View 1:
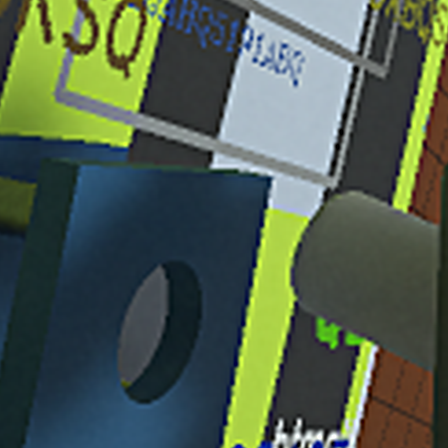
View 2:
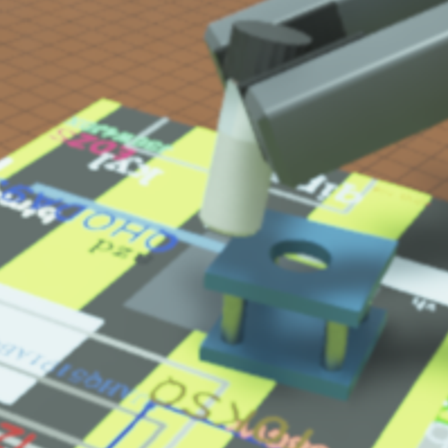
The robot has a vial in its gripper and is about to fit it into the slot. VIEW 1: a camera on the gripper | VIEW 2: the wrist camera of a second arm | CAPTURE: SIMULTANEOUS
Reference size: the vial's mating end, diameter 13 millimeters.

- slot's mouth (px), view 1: (161, 331)
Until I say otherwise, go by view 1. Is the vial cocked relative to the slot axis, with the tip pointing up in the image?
yes
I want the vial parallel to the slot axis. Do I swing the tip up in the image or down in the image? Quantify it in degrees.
down, 11°
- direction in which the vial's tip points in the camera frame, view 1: [-0.85, -0.29, 0.44]
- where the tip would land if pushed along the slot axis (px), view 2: (226, 261)
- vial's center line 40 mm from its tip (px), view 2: (270, 41)
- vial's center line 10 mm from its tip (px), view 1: (407, 285)
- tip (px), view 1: (326, 247)
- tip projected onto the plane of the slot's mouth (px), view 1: (251, 231)
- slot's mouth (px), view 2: (300, 255)
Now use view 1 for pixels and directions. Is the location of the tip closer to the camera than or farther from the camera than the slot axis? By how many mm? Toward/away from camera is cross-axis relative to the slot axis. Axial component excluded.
farther, 11.8 mm
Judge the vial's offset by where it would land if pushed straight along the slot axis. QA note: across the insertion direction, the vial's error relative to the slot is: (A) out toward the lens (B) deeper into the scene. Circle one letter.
B
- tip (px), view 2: (229, 224)
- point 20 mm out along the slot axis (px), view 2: (309, 173)
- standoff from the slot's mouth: 8.9 mm
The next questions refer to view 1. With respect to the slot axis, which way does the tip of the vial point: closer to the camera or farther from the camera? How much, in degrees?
farther, 3°
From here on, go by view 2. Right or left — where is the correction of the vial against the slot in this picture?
Right
